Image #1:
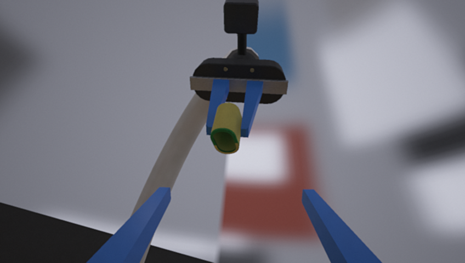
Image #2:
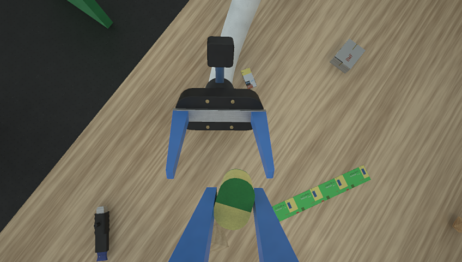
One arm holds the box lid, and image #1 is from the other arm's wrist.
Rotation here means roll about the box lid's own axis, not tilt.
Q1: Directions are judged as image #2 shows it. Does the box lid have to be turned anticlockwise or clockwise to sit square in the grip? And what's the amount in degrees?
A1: anticlockwise, 15°
